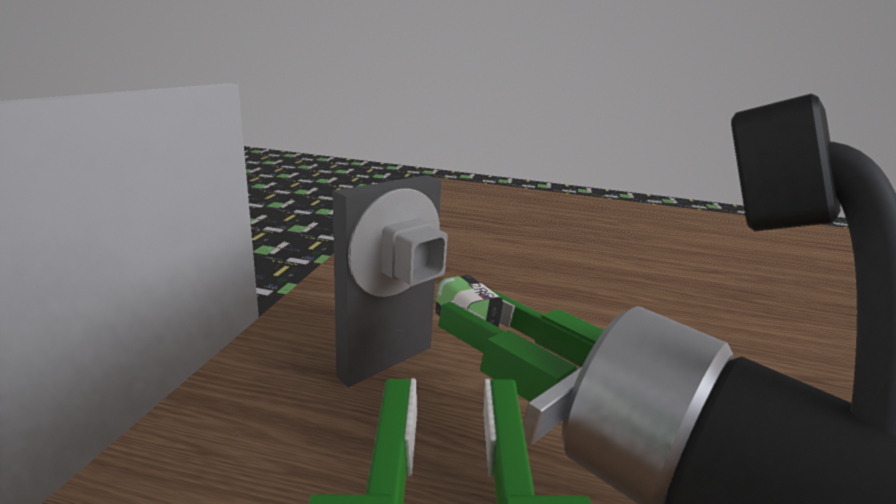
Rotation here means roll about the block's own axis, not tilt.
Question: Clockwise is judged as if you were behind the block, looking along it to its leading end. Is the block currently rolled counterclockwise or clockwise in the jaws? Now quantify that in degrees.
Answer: counterclockwise, 6°
